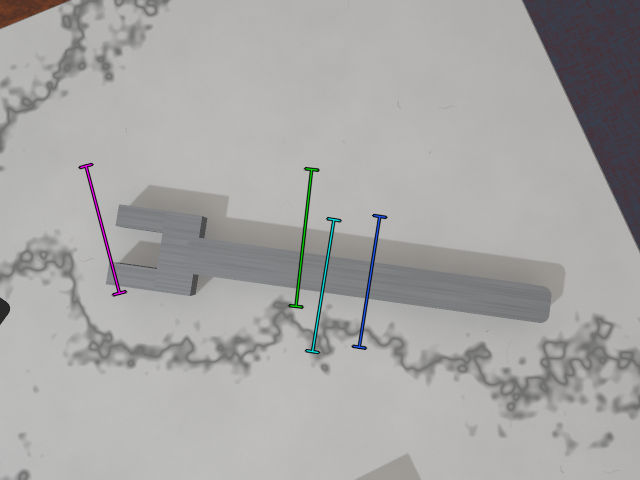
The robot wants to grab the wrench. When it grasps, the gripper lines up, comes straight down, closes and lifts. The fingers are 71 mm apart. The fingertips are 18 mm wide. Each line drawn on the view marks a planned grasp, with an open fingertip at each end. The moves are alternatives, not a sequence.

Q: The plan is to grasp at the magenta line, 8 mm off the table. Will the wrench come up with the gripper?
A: No.

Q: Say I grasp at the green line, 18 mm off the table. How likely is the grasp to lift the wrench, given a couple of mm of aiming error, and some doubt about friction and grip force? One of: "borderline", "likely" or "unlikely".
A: unlikely
